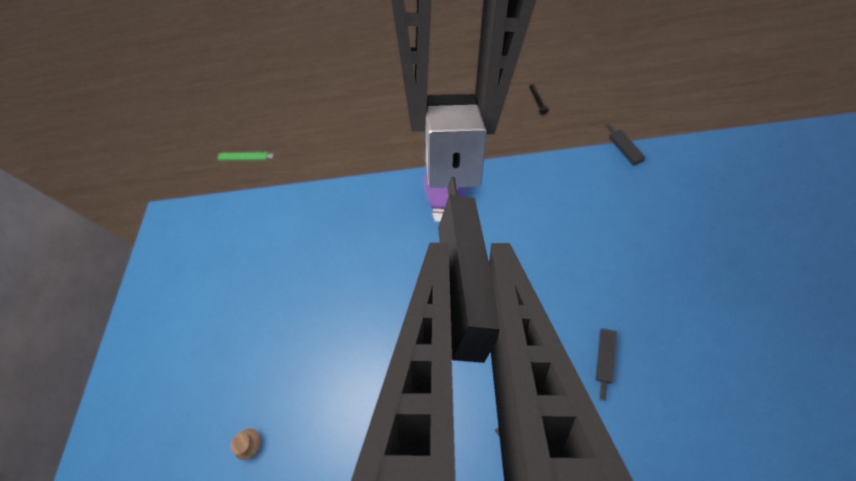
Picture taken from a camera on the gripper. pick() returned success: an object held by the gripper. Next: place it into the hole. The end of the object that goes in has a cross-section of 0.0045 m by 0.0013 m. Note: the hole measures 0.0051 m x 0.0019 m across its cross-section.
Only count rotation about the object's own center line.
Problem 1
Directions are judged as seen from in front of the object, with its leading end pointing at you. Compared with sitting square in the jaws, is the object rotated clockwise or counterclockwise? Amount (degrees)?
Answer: 14 deg counterclockwise
